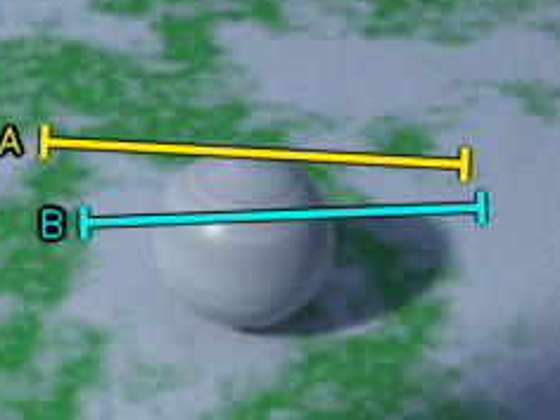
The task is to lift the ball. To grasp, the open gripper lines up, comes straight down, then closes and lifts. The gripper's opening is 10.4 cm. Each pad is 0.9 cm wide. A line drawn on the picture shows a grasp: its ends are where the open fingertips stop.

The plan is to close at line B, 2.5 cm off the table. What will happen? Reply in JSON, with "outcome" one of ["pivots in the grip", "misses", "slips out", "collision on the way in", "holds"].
{"outcome": "holds"}
